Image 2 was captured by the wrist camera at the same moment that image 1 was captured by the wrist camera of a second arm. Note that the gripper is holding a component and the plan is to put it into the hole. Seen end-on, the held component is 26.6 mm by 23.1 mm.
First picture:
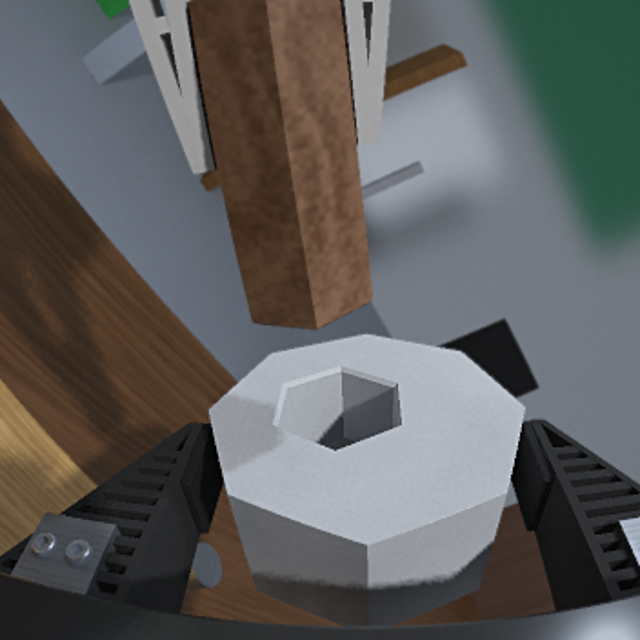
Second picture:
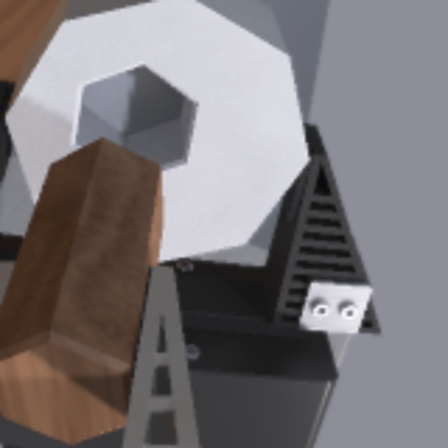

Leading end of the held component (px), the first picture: (310, 300)
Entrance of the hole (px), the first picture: (338, 403)
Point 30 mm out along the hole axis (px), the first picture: (333, 281)
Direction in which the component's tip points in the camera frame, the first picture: [0.10, 0.85, 0.52]
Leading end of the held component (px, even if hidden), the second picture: (108, 188)
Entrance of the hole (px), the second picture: (133, 124)
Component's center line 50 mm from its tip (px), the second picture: (69, 355)
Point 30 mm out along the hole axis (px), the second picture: (131, 189)
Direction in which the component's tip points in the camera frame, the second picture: [0.00, -0.40, 0.92]
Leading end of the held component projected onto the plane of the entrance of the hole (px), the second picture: (113, 130)
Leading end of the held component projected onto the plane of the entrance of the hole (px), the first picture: (317, 409)

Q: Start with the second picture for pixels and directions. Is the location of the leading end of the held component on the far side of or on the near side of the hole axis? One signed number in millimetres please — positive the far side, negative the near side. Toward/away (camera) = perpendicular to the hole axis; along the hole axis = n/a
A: 1.8

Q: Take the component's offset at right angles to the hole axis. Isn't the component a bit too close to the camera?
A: No

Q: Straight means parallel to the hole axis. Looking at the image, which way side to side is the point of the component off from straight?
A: Right

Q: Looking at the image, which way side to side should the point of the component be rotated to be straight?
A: Left

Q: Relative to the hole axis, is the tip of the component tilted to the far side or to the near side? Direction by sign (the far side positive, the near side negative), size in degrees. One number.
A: -4

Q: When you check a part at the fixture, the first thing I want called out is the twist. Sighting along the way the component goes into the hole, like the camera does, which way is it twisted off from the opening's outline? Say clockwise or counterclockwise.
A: counterclockwise

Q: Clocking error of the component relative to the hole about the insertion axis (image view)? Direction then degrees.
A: CCW 12 deg
